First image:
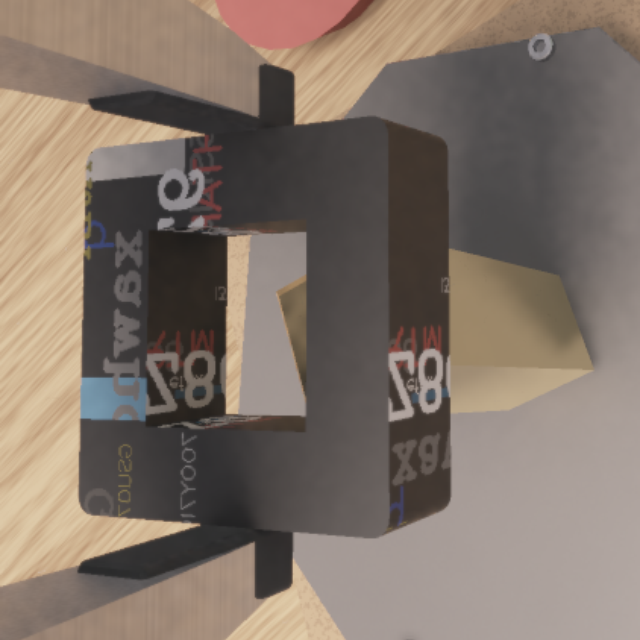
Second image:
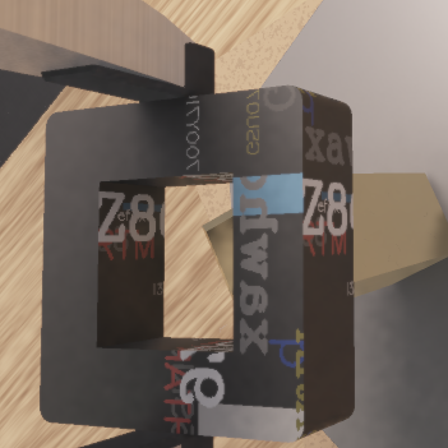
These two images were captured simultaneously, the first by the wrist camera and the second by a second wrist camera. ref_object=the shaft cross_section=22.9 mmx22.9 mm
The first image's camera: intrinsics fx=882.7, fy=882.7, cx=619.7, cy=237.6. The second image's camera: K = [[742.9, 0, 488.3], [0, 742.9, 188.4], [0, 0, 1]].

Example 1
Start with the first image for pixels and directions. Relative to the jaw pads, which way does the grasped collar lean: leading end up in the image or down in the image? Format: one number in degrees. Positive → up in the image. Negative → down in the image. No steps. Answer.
0

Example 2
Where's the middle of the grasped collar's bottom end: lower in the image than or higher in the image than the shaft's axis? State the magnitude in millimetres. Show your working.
Leading end at [298, 323], shaft at [336, 325]
Gap along the axis ≈ 9.5 mm
Pushed straight on, it lands at [341, 327]
Its miss has a component of 1.3 px down in the image
Scale that way ≈ 6.4 px/mm
Offset = 1.3 / 6.4 = 0.2 mm
=> 0.2 mm lower

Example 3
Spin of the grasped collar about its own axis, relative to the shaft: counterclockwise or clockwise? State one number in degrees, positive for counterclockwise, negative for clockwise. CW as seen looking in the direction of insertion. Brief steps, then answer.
Across its leading end, its midline runs from [297, 502] to [298, 149]
Matched to the shaft, that would run from [355, 491] to [245, 168]
So it's rolled about 23° clockwise
=> -23

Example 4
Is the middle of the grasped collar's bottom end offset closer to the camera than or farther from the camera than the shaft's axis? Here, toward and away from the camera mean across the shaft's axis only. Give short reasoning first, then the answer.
The first image: leading end at [298, 323], shaft at [336, 325]
The second image: leading end at [225, 260], shaft at [262, 256]
Let g be the gap along the axis, d the offset away from the first image's camera, and s the offset downward in the first image
s ≈ 0.2 mm
In the first image it looks 5.5 mm out along the axis: 0.65 g + 0.76 d = 5.5
In the second image it looks 6.3 mm out along the axis: 0.58 g - 0.79 d - 0.18 s = 6.3
Solving: g = 9.6 mm, d = -1.0 mm
=> closer

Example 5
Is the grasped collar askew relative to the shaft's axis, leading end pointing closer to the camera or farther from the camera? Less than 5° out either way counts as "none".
none

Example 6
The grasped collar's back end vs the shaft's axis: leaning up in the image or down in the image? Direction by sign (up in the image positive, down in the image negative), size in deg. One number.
-5

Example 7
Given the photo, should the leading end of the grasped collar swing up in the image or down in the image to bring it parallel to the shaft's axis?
down
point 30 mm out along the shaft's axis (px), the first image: [176, 311]
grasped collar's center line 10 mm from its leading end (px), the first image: [247, 325]
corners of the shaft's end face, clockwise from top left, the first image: [278, 296], [366, 246], [399, 356], [307, 404]
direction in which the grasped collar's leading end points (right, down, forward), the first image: [0.35, 0.06, 0.93]
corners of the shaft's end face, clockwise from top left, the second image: [206, 231], [282, 188], [322, 281], [244, 322]
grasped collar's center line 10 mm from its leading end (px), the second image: [182, 262]
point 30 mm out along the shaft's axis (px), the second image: [141, 278]
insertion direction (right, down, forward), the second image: [0.31, -0.02, 0.95]
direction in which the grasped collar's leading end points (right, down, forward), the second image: [0.35, 0.06, 0.93]
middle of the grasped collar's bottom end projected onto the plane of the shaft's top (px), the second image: [258, 254]
